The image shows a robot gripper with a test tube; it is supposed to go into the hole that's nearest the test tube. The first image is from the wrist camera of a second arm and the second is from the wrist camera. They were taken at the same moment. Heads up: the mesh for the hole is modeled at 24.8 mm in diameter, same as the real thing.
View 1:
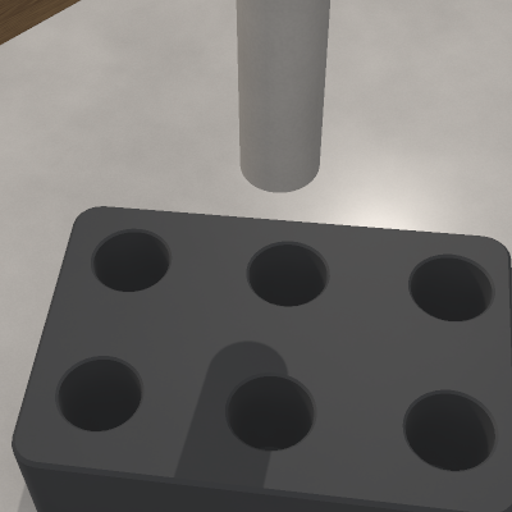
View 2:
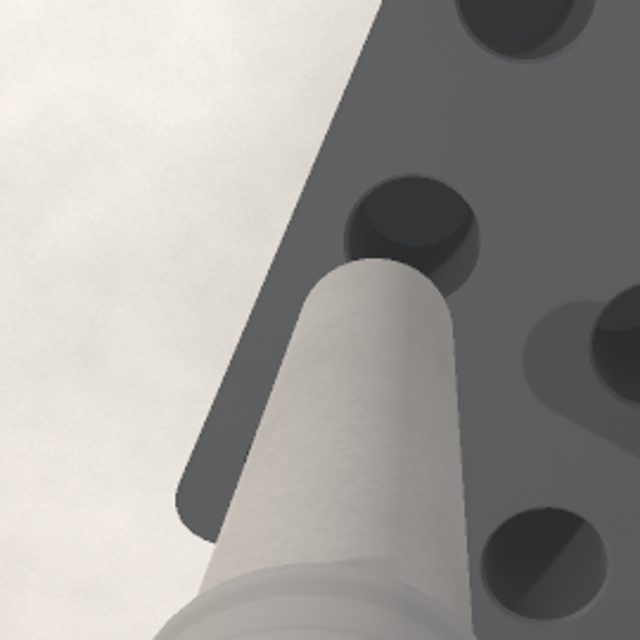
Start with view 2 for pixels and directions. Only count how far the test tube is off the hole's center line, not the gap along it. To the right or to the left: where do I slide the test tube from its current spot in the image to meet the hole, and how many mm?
To the right, 5 mm
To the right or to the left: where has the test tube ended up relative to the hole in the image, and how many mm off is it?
To the left, 5 mm
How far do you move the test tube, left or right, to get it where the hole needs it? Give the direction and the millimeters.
5 mm right
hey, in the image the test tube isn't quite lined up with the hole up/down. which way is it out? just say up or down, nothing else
down
